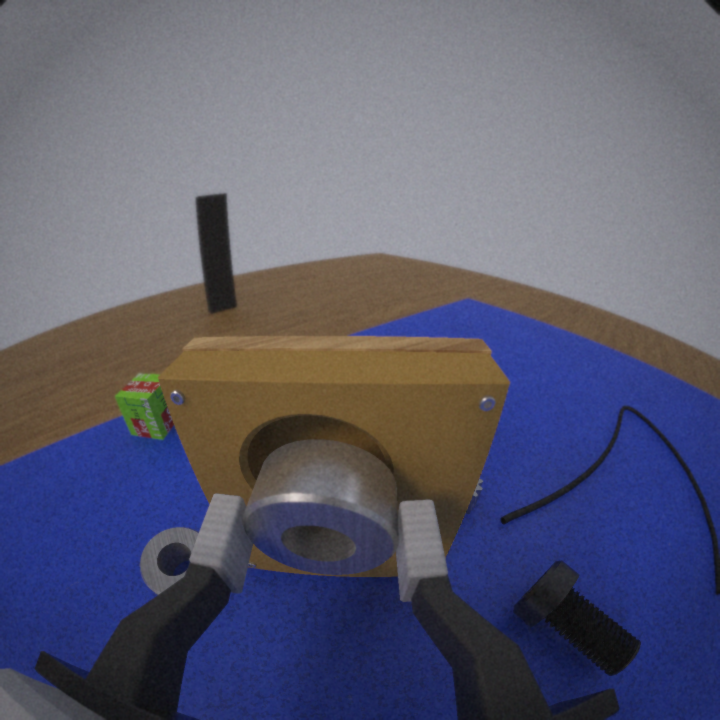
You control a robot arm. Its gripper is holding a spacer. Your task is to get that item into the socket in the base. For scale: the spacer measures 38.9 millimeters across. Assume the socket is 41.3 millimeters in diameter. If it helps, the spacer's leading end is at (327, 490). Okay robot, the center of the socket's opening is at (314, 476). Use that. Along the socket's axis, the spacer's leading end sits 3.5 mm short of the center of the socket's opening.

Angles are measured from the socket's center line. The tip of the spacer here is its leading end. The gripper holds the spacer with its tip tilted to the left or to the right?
The tip is tilted to the right.
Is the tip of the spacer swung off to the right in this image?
Yes.
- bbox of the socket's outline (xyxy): [245, 420, 386, 516]
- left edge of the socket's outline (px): (245, 463)
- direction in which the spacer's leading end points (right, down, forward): [0.06, -0.48, 0.88]
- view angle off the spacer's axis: 52°
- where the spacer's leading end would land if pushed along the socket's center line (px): (328, 480)
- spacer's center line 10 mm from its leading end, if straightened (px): (324, 518)
